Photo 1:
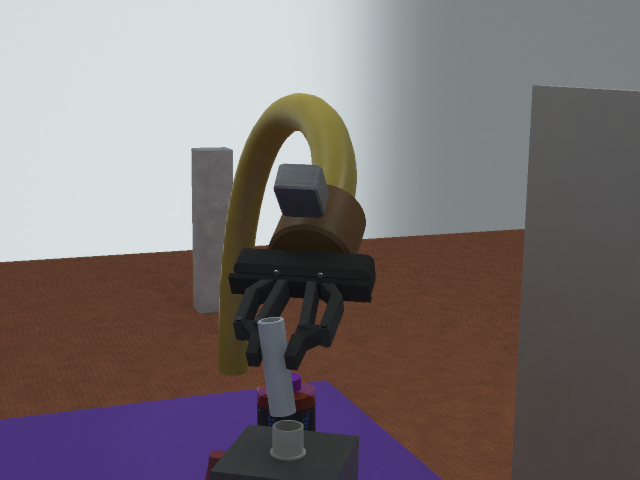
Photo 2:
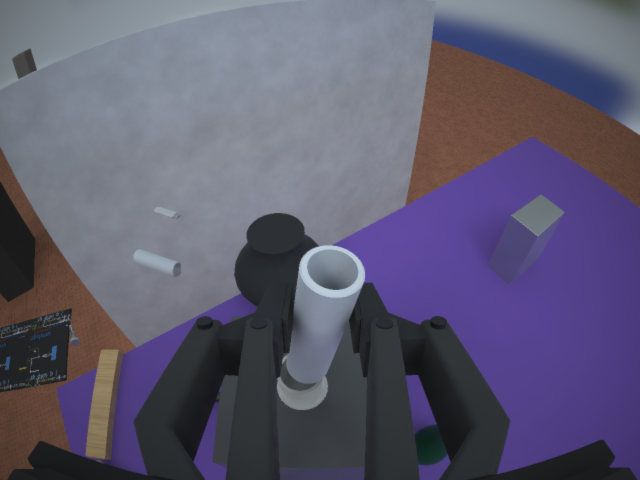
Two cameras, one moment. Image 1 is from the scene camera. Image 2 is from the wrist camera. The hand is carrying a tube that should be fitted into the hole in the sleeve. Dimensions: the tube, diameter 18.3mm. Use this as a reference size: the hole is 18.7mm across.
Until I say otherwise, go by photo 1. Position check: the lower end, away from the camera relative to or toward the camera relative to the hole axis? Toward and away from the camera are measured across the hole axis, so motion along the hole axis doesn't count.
away

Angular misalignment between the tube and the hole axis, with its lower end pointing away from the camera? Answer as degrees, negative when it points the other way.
-3

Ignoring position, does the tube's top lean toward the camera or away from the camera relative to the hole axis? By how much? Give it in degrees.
3 degrees away

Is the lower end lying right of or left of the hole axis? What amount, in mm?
3.7 mm left

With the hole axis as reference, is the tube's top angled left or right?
left

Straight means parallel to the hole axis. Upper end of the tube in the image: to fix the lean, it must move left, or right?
right
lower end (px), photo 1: (283, 412)
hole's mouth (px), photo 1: (288, 425)
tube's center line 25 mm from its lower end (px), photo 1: (278, 378)
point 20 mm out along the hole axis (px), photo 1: (288, 398)
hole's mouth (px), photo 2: (300, 372)
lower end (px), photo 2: (307, 364)
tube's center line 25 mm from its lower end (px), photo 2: (314, 338)
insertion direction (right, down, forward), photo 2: [0.01, 0.70, 0.71]
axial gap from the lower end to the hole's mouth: 9.3 mm
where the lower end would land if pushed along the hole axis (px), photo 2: (308, 372)
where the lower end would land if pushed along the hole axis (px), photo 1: (282, 425)

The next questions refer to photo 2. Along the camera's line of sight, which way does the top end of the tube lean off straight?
Toward the camera

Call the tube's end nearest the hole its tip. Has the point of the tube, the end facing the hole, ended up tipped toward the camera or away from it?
Away from it
